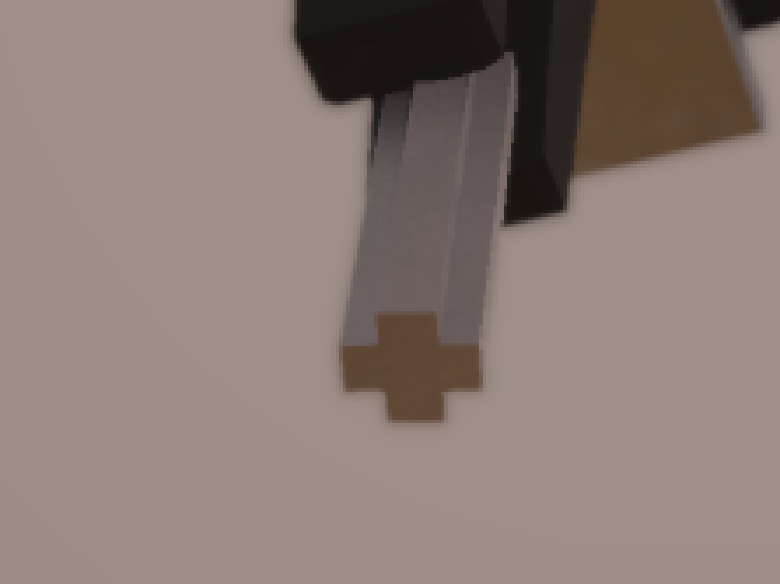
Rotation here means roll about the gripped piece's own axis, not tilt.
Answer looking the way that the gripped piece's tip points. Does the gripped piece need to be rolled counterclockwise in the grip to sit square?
no
